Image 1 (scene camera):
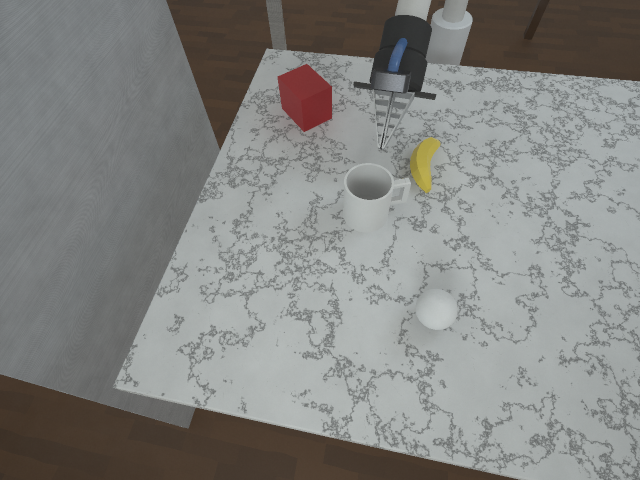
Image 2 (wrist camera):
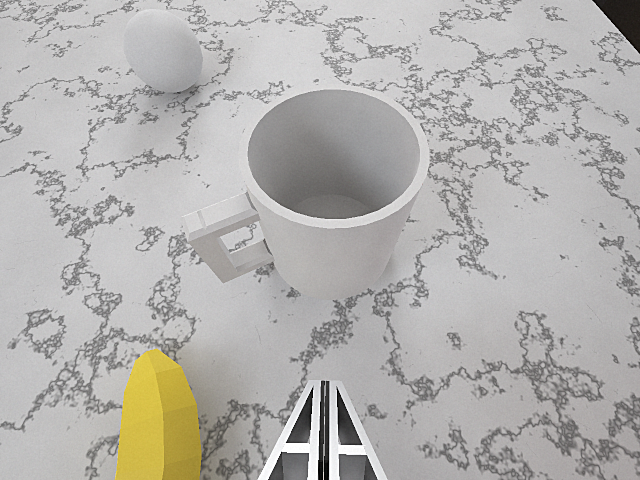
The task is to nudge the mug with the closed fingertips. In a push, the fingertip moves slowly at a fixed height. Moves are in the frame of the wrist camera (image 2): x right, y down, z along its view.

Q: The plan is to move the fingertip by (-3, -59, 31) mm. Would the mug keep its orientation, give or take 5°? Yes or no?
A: Yes

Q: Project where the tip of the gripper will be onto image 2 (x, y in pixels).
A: (317, 214)

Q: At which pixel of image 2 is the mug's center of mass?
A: (320, 216)

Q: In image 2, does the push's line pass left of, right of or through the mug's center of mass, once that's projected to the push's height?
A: Through it
